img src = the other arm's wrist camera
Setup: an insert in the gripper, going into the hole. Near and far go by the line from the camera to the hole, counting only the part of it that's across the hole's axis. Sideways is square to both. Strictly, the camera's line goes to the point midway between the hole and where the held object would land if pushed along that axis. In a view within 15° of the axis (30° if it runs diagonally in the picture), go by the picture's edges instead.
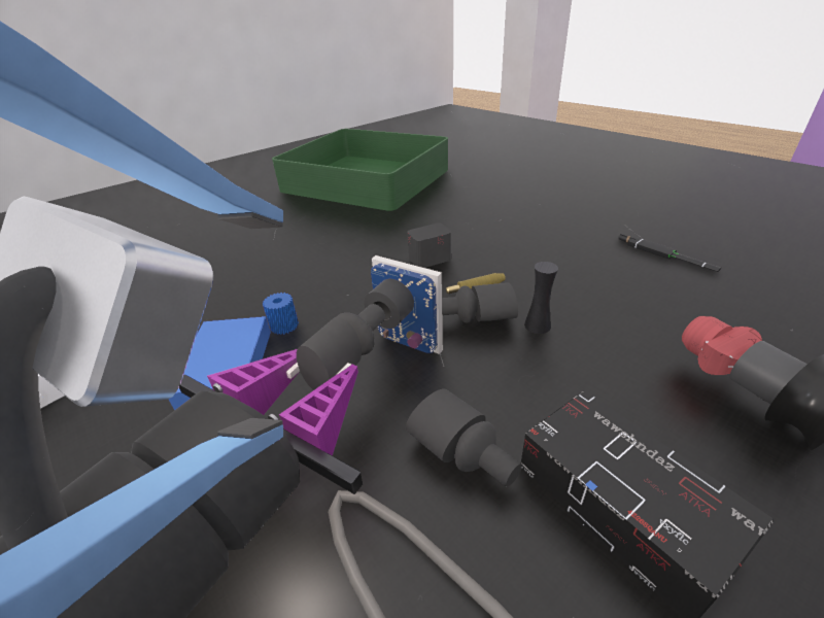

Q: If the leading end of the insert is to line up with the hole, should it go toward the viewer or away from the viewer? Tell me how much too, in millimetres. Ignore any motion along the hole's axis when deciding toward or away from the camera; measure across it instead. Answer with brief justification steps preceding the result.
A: Tip at [376, 312], hole at [381, 310]
Gap along the axis ≈ 7.5 mm
Pushed straight in, it lands at [384, 306]
Its miss has a component of 5.0 px toward the viewer
Scale that way ≈ 1.06 px/mm
Offset = 5.0 / 1.06 = 4.7 mm
Answer: 4.7 mm away
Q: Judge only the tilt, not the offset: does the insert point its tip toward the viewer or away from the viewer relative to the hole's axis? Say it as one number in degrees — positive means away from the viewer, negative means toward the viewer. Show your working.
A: If it were straight, the insert would be seen about 51° from end-on
It's seen about 51° from end-on
Its tail end leans 51 - 51 = 0°
Answer: 0
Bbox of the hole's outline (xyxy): [372, 301, 390, 319]
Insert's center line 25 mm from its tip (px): [350, 336]
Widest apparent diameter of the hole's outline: 21 px
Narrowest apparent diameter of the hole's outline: 13 px
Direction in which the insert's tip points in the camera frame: [0.52, -0.52, 0.67]
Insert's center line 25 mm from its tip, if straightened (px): [350, 336]
